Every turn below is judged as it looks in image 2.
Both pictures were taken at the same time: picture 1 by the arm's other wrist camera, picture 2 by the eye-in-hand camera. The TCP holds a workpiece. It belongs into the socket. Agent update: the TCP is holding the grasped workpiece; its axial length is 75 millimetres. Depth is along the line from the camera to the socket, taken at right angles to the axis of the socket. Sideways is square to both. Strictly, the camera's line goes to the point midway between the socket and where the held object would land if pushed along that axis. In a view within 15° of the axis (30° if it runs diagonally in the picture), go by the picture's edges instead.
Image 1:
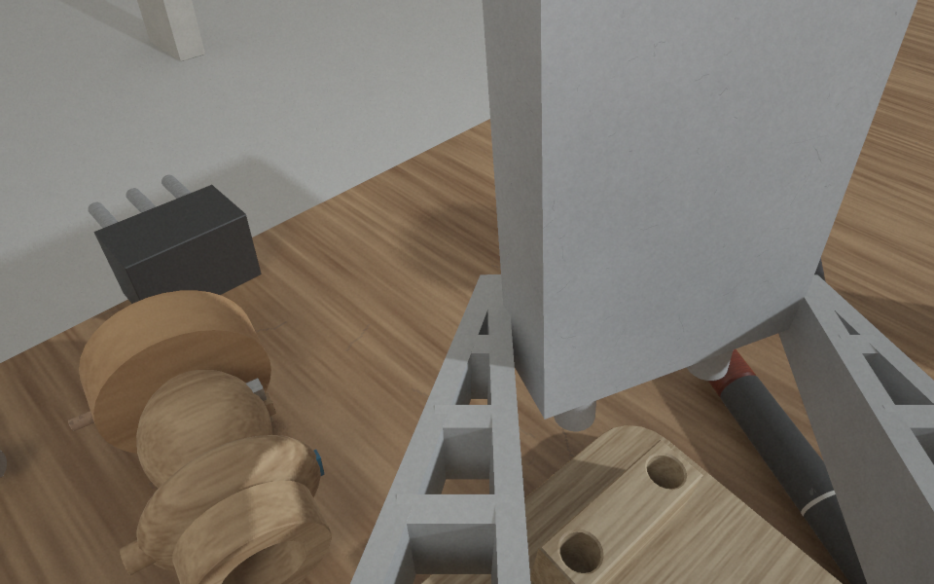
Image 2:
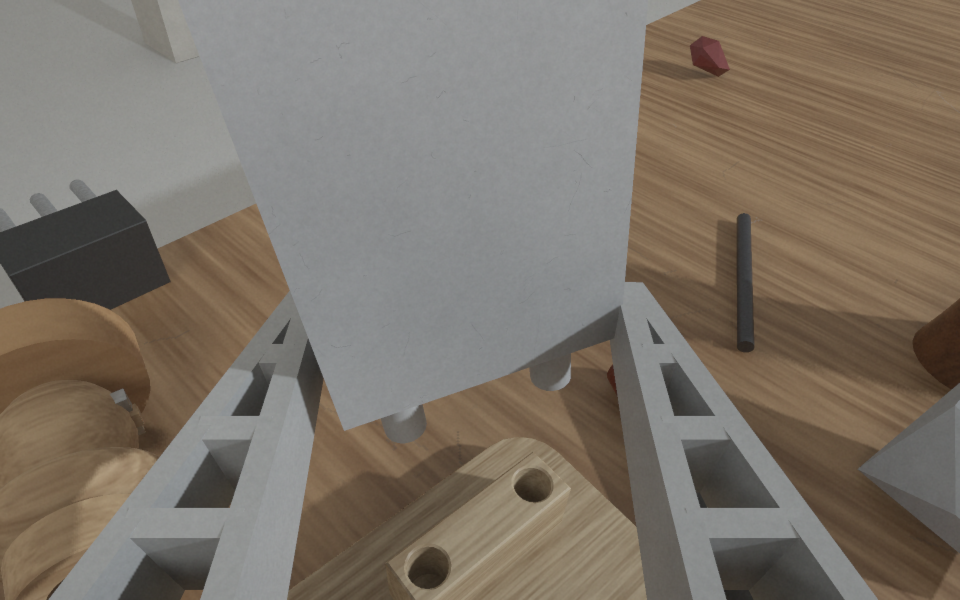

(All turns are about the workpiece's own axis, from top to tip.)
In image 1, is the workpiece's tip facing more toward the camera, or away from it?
Away
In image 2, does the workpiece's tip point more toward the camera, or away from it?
Away
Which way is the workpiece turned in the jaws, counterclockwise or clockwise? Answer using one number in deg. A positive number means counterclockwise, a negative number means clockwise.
20
